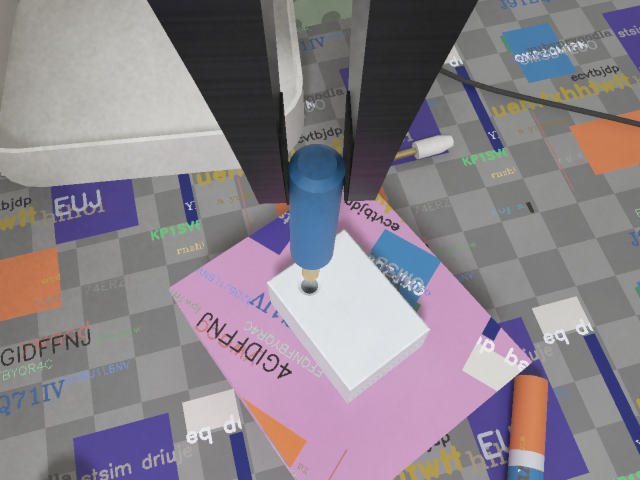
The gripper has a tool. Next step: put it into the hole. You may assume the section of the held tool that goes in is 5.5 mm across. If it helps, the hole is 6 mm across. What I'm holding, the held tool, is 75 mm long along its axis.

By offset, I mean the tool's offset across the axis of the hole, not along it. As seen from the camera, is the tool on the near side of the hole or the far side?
near
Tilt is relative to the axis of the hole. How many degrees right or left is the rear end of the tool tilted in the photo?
2° right.
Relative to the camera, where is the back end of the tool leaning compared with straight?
Toward the camera
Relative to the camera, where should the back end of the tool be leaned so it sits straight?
Away from the camera
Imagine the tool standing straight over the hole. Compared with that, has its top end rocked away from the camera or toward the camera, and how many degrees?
Toward the camera, 2 degrees.
